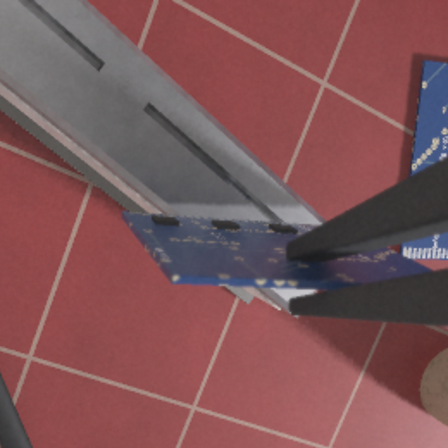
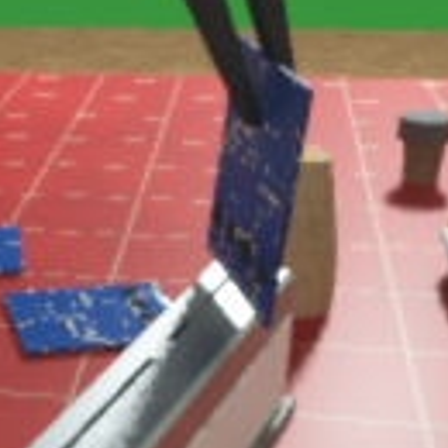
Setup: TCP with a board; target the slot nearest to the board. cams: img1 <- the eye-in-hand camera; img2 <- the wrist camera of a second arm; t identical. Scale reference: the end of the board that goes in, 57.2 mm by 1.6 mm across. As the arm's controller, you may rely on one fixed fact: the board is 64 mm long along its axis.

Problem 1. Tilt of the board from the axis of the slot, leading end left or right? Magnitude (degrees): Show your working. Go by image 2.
Leading end at x=235, y=285
50 mm back along its center line: x=264, y=111
If it were straight, that would be at x=248, y=109
The difference has a component of 15.5 px right
At about 3.89 px/mm, that's 15.5 / 3.89 = 4.0 mm
Its back end leans asin(4.0 / 50) = 5° that way, so its leading end points left
=> left, 5 degrees

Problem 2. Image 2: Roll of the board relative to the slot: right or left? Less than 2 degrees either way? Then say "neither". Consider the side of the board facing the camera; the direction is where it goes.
right

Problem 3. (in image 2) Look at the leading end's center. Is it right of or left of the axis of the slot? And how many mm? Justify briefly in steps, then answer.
Leading end at x=235, y=285, slot at x=204, y=302
Gap along the axis ≈ 5.1 mm
Pushed straight in, it lands at x=234, y=302
Its miss has a component of 29.1 px right
Scale that way ≈ 3.57 px/mm
Offset = 29.1 / 3.57 = 8.2 mm
=> right, 8.2 mm

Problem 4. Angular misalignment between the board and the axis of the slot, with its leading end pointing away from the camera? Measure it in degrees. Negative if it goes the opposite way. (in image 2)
+2
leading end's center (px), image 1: x=237, y=222
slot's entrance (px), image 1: x=237, y=186
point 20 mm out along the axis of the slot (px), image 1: x=265, y=193
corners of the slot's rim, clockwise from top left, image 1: x=149, y=102, x=319, y=252, x=314, y=259, x=143, y=110
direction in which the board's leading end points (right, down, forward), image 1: [-0.31, -0.40, 0.86]
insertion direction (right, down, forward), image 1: [-0.36, -0.33, 0.87]
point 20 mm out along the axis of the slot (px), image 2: x=209, y=236
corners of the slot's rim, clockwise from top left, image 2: x=232, y=269, x=239, y=270, x=173, y=340, x=165, y=339
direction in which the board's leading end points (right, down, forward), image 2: [-0.04, 0.88, 0.48]
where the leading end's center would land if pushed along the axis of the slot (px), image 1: x=231, y=220

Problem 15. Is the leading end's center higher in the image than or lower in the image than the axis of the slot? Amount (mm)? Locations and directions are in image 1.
lower, 8.3 mm
